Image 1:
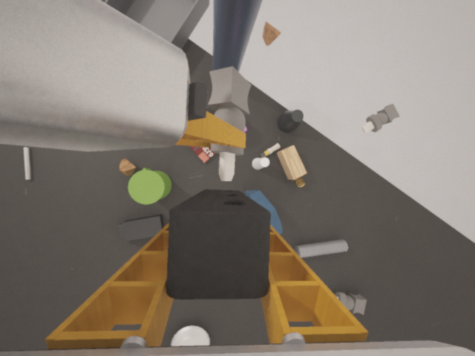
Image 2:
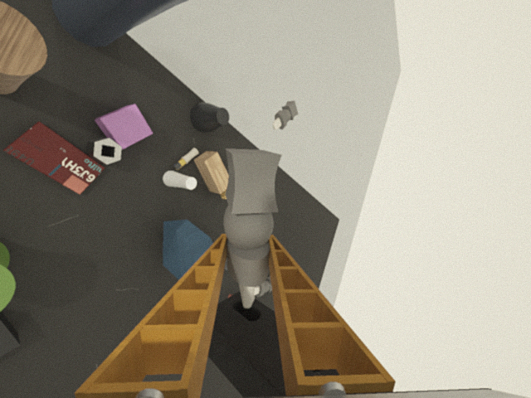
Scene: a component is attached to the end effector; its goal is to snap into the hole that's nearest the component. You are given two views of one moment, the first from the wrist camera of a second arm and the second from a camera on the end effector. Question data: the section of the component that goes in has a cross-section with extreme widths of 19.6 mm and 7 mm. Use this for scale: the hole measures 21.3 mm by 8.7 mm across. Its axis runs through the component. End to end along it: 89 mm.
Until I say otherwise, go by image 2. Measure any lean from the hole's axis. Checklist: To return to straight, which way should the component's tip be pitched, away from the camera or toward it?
The tip should be pitched 2° toward the camera.

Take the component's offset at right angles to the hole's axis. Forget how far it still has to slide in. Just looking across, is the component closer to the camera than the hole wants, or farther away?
closer

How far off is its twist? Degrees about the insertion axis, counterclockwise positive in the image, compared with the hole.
-32

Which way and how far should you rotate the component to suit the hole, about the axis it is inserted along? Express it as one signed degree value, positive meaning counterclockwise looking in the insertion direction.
+32°

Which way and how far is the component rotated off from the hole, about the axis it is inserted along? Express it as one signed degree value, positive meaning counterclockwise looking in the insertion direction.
-32°

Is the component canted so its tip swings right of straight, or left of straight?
Left

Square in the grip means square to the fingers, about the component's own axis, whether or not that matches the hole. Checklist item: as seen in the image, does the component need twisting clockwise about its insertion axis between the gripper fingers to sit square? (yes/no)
Yes

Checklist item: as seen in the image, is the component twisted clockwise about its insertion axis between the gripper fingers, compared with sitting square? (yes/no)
No

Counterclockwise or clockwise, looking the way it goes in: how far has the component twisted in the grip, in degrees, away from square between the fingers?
counterclockwise, 11 degrees
